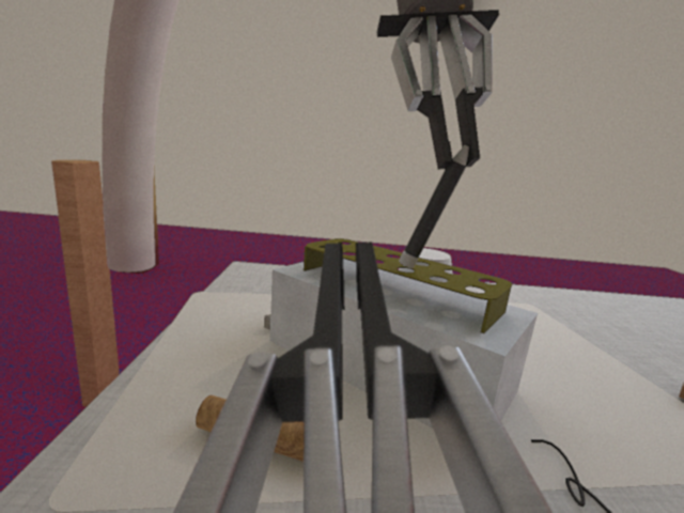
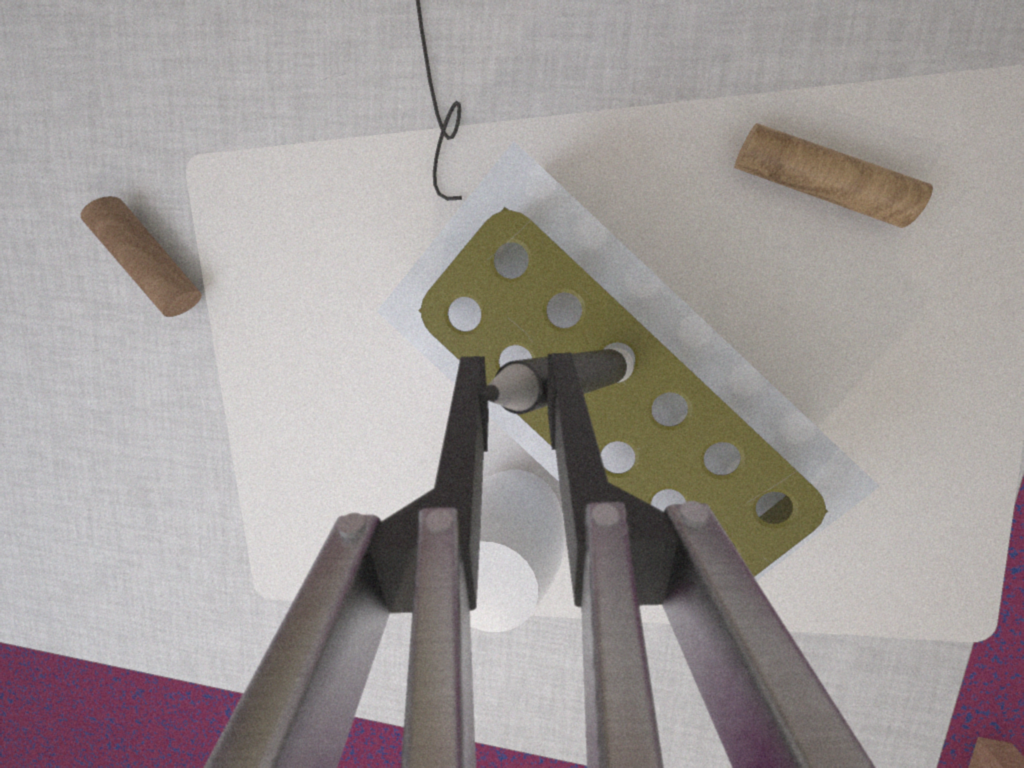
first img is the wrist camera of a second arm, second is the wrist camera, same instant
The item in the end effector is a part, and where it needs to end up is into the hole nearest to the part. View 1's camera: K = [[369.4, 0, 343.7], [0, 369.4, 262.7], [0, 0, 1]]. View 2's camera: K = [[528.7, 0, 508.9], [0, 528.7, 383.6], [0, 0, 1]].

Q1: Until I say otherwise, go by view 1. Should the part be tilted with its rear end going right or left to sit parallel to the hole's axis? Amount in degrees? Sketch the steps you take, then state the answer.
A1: Leading end at (405, 264)
50 mm back along its center line: (431, 215)
If it were straight, that would be at (413, 210)
The difference has a component of 18.2 px right
At about 1.17 px/mm, that's 18.2 / 1.17 = 15.6 mm
Its rear end leans asin(15.6 / 50) = 18° that way, so its leading end points left
Final answer: 18° left
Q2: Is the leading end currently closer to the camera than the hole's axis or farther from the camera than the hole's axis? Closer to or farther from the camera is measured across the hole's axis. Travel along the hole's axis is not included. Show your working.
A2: Leading end at (405, 264), hole at (405, 268)
Gap along the axis ≈ 3.4 mm
Pushed straight in, it lands at (405, 268)
Its miss has a component of 0.4 px farther from the camera
Scale that way ≈ 0.3 px/mm
Offset = 0.4 / 0.3 = 1.3 mm
Final answer: Farther
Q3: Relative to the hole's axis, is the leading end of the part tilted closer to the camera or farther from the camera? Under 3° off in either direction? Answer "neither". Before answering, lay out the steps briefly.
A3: If it were straight, the part would be seen about 75° from end-on
It's seen about 75° from end-on
Its rear end leans 75 - 75 = 0°
Final answer: neither
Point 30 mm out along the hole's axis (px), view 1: (410, 236)
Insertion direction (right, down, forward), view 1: [-0.09, 0.96, 0.28]
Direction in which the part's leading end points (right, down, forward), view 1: [-0.39, 0.86, 0.33]
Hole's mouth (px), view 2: (617, 360)
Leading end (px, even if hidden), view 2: (617, 365)
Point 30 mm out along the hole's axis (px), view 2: (619, 372)
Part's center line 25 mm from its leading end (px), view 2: (599, 368)
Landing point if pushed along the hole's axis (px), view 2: (617, 363)
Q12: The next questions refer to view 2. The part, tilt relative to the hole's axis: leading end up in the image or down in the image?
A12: Down
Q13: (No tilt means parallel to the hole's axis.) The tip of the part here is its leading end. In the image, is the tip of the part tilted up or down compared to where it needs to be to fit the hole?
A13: down
